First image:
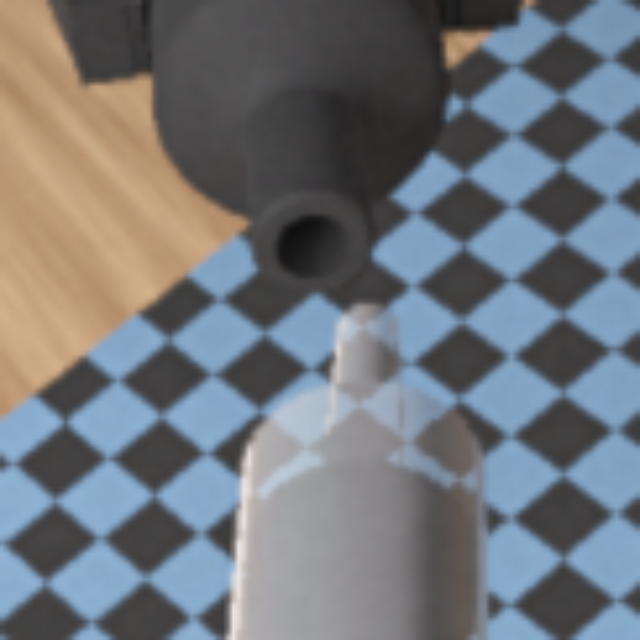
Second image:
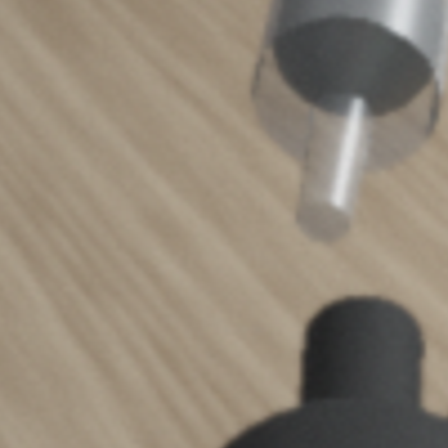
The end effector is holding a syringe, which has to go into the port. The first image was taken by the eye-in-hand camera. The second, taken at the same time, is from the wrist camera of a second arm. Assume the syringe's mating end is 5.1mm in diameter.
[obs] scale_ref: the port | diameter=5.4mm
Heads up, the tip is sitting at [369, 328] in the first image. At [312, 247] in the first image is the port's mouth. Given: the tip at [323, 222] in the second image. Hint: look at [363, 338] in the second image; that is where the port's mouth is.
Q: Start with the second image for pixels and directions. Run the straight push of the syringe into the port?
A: Not yet. Tilt the syringe's rear end 5 degrees to the left, pivoting on its tip. Move the syringe 0.0034 m to the right and 0.0012 m further from the camera. Then push it straight in.

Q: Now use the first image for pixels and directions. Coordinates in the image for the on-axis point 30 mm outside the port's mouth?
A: [335, 524]

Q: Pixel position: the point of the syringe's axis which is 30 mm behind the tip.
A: [358, 630]

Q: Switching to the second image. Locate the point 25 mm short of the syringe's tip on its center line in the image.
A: [358, 30]

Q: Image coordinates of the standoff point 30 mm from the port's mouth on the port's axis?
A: [371, 95]

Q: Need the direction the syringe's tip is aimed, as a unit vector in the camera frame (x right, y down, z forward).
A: [-0.16, 0.75, -0.64]

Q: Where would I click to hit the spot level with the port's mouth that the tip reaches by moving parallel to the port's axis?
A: [317, 324]

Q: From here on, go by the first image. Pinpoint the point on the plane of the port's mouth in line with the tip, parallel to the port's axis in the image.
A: [358, 226]

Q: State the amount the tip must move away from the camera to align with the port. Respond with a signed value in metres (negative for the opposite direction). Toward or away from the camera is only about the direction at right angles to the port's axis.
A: 0.0013
